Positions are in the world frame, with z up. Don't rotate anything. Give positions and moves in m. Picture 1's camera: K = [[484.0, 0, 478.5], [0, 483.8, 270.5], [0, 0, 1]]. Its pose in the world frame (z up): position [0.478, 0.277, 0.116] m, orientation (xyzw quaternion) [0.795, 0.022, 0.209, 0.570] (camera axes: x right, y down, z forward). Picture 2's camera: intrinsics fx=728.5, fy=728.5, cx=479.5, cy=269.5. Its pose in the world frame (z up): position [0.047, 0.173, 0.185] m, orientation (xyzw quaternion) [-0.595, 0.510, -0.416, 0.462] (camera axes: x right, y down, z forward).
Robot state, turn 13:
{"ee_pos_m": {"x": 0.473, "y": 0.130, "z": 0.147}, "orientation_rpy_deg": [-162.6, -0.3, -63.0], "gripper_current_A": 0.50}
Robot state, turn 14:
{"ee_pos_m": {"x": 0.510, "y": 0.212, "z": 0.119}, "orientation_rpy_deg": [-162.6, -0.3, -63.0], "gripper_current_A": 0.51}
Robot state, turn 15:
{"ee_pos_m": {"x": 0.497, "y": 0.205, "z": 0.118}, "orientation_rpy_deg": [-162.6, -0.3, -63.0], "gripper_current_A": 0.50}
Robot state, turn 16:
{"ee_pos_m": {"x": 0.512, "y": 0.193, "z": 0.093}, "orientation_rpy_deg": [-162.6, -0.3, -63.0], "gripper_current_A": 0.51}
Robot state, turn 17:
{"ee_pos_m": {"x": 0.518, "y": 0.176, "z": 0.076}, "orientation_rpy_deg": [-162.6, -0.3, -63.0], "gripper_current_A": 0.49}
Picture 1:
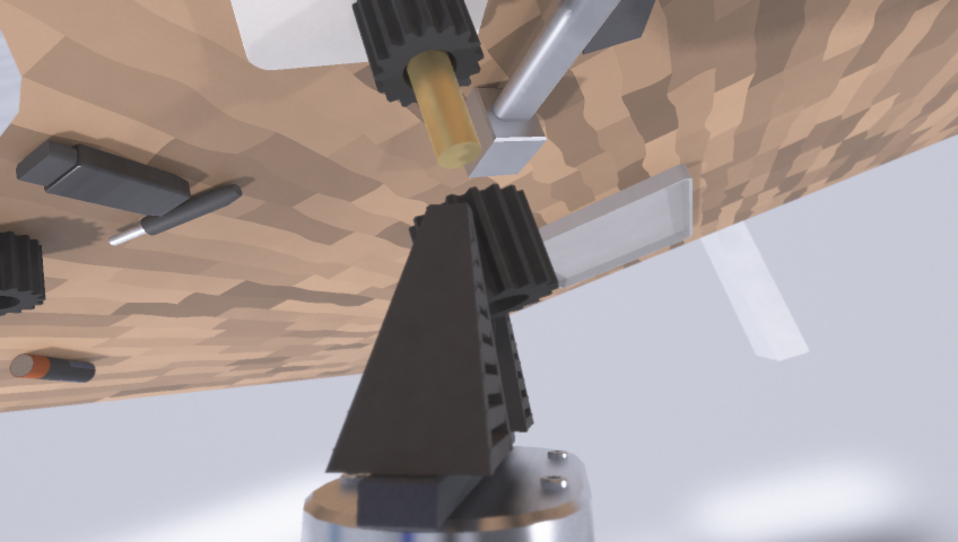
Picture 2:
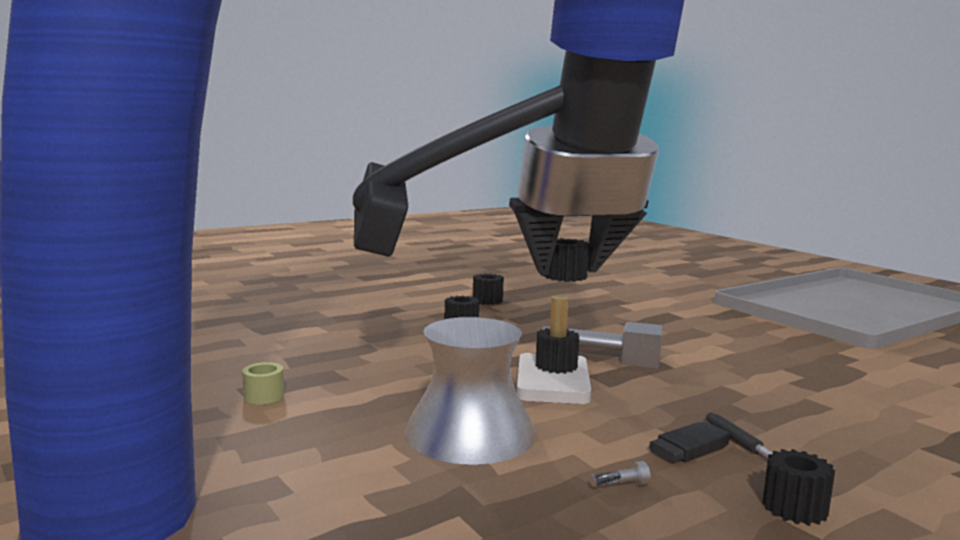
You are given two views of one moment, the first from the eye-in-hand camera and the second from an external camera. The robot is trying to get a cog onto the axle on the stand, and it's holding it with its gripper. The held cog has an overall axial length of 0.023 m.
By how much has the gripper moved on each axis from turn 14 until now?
{"x": 0.008, "y": -0.036, "z": -0.043}
